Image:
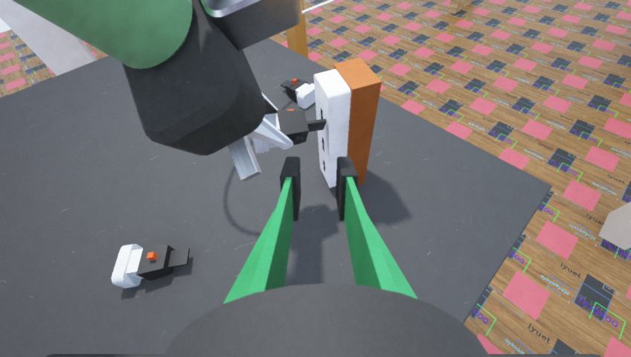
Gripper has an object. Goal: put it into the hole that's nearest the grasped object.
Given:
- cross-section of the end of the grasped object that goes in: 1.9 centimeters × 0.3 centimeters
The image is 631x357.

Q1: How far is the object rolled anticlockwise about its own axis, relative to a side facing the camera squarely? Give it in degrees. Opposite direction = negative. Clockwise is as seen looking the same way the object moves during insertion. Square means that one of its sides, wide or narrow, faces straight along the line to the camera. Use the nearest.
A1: 25
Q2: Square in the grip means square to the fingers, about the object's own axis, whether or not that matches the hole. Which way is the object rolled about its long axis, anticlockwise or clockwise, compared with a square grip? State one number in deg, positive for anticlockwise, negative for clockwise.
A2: -1
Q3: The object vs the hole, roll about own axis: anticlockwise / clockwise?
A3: Clockwise
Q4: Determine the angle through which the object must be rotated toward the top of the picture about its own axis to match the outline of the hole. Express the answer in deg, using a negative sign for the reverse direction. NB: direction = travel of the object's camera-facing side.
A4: 23
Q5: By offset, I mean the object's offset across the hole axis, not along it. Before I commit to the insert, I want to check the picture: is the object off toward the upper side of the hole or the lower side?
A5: It's off toward the lower side in the picture.
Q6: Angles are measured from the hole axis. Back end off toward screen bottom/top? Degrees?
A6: Toward screen top, 8°
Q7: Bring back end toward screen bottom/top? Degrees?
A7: Toward screen bottom, 8°
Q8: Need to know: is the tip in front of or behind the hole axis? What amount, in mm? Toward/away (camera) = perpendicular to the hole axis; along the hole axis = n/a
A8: Hard to tell from this view: somewhere between 22 mm in front and 3 mm in front. I'd look again from closer, or from another side.
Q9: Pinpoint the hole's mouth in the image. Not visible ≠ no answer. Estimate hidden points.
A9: [321, 117]
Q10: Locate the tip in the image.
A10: [324, 124]
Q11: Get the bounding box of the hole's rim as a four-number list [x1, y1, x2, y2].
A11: [320, 108, 322, 126]
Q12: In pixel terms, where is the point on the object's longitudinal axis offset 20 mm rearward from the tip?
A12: [305, 126]
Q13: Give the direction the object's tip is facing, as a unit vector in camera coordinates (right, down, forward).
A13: [0.97, -0.17, 0.19]
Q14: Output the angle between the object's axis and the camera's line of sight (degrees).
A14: 75
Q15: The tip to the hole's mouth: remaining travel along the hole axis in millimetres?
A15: 1 mm
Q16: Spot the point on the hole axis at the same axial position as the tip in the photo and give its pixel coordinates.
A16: [321, 117]
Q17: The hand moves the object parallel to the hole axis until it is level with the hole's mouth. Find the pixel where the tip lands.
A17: [325, 124]
